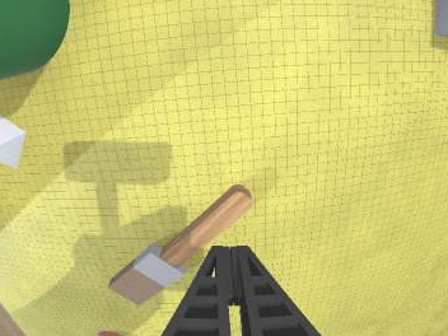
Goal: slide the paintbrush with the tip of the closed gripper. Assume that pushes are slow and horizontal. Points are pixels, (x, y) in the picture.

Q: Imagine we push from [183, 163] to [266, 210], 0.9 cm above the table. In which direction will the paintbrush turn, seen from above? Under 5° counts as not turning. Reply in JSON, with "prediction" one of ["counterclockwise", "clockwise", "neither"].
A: {"prediction": "clockwise"}
